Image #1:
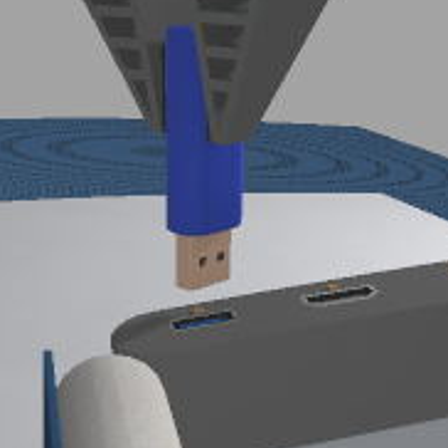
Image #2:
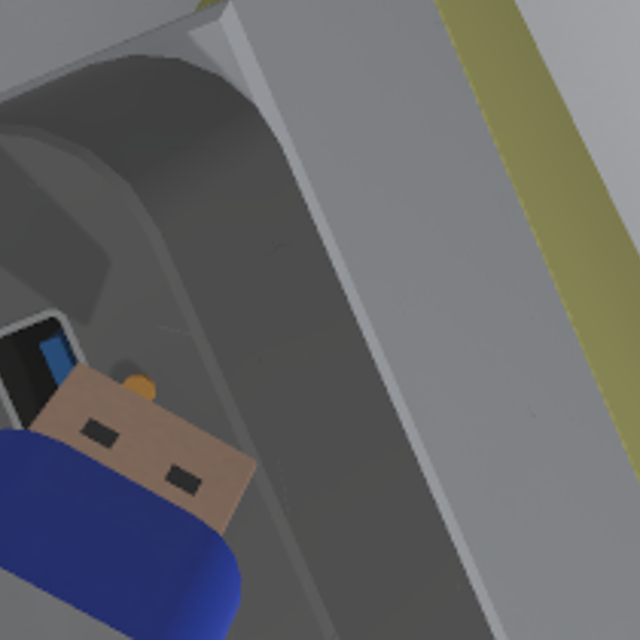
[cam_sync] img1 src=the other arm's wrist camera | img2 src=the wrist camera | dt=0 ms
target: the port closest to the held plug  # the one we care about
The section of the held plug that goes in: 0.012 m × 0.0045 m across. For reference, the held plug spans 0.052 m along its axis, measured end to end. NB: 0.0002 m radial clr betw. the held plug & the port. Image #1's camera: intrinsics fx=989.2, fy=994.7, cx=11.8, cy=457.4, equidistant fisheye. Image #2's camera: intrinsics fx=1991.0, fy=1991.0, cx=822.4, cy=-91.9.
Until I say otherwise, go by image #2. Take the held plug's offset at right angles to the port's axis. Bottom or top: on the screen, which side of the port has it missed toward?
top

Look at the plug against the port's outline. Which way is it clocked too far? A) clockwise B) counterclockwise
B

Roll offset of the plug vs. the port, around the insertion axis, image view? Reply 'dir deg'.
ccw 34

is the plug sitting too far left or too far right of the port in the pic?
too far right

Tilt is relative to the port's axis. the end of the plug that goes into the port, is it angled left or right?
left

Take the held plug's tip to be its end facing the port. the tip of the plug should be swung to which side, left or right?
right

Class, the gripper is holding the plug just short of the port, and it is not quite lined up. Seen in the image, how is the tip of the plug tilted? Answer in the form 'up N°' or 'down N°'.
up 7°

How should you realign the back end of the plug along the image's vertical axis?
Tilt it up

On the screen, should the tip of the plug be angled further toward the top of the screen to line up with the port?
No
